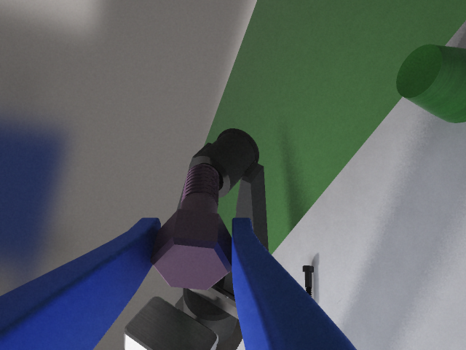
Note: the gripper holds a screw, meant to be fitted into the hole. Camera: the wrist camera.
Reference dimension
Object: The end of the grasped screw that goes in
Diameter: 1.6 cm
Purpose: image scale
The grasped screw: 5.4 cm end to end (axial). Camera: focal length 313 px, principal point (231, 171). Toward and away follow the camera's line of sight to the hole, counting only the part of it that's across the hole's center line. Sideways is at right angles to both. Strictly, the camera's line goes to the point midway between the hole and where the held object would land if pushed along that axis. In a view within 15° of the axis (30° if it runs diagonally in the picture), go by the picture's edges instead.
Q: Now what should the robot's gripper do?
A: Swing the screw's tail end 22° toward the top of the picture and 19° to the far side, pivoting on its tip. Shift the screw 2.2 mm toward the bottom of the picture and 2.5 mm to the far side. Then push it straight in.
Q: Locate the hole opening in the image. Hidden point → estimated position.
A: (208, 177)
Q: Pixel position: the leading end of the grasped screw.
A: (203, 176)
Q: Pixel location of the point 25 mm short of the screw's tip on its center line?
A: (198, 211)
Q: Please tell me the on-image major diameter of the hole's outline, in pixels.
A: 33
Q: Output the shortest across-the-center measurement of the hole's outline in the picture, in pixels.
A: 23
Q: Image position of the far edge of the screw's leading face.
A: (195, 186)
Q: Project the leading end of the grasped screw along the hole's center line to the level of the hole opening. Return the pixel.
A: (208, 172)
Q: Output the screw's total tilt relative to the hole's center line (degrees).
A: 28
